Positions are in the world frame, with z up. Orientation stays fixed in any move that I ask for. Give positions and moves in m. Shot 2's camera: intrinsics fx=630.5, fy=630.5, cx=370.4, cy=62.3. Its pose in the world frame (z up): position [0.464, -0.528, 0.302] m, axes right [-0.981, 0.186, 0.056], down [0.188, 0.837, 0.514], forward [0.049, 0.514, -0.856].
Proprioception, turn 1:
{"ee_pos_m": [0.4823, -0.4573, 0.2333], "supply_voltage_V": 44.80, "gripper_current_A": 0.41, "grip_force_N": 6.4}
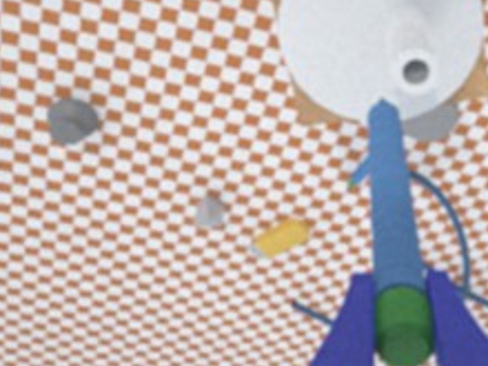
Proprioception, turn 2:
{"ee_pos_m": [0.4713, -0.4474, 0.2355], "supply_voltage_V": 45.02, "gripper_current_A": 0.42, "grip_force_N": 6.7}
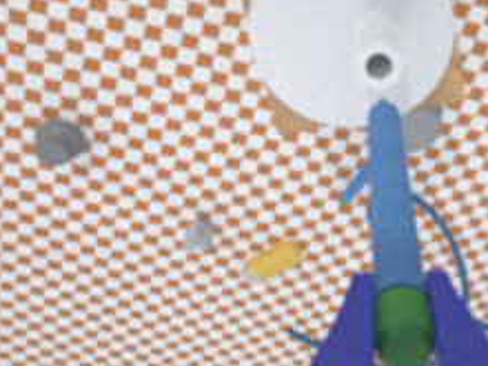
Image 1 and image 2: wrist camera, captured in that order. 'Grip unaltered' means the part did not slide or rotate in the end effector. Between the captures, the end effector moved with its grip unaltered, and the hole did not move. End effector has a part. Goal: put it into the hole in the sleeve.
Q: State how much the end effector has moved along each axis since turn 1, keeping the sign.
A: [-0.0110, 0.0099, 0.0022]
